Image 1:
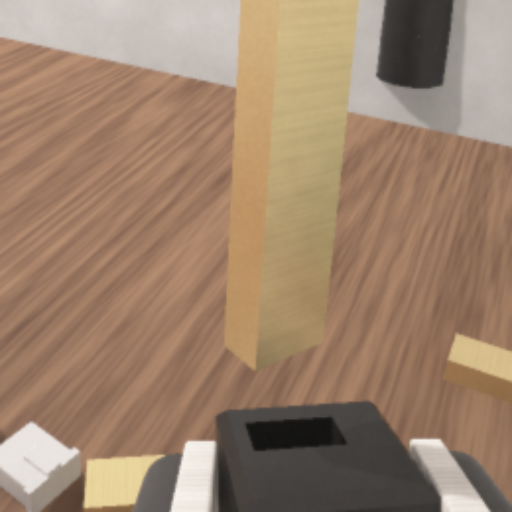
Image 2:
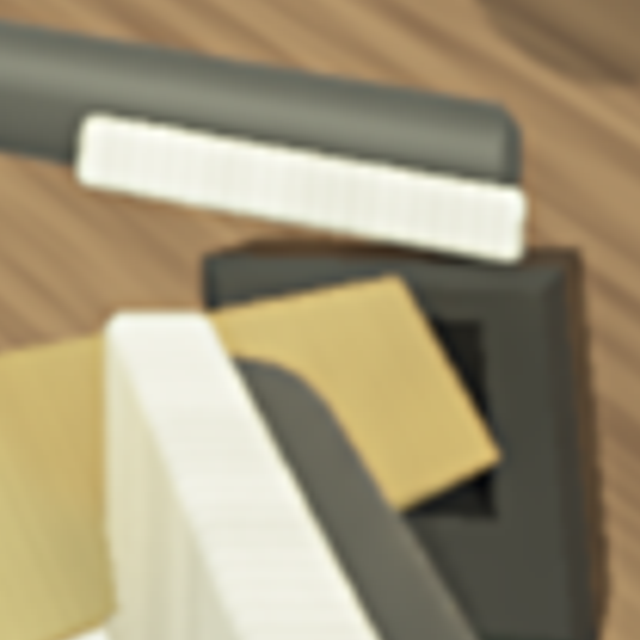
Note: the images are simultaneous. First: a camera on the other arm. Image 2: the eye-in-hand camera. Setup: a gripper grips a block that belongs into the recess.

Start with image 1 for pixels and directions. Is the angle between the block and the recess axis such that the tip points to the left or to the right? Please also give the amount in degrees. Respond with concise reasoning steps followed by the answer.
Tip at x=274, y=344
50 mm back along its center line: x=297, y=37
If it were straight, that would be at x=278, y=31
The difference has a component of 19.5 px to the right
At about 6.89 px/mm, that's 19.5 / 6.89 = 2.8 mm
Its back end leans asin(2.8 / 50) = 3° that way, so its tip points to the left
=> Left, 3°
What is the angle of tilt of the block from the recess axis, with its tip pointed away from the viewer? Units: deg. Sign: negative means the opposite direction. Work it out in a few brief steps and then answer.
If it were straight, the block would be seen about 68° from end-on
It's seen about 55° from end-on
Its back end leans 68 - 55 = 13° toward the viewer, so its tip points away from the viewer
=> 13
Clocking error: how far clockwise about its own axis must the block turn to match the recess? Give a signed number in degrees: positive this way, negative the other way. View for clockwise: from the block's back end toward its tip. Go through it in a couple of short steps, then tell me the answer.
Across its tip, its midline runs from x=239, y=359 to x=306, y=331
Matched to the recess, that would run from x=230, y=346 to x=316, y=342
So it's rolled about 29° anticlockwise
=> 29
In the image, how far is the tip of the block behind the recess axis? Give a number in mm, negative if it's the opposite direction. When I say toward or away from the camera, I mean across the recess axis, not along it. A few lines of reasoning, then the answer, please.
Tip at x=274, y=344, recess at x=294, y=433
Gap along the axis ≈ 15.6 mm
Pushed straight in, it lands at x=272, y=435
Its miss has a component of 2.8 px toward the viewer
Scale that way ≈ 3.02 px/mm
Offset = 2.8 / 3.02 = 0.9 mm
=> -0.9
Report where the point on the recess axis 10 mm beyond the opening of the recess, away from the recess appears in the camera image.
x=295, y=375
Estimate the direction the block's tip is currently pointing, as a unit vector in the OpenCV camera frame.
[-0.05, 0.93, 0.35]
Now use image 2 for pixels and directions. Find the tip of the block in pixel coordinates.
x=403, y=389
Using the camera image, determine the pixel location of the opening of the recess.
x=430, y=416
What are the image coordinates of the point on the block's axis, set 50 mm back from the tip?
x=112, y=477
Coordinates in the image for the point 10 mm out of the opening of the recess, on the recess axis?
x=417, y=431
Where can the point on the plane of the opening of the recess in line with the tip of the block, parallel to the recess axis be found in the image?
x=425, y=367
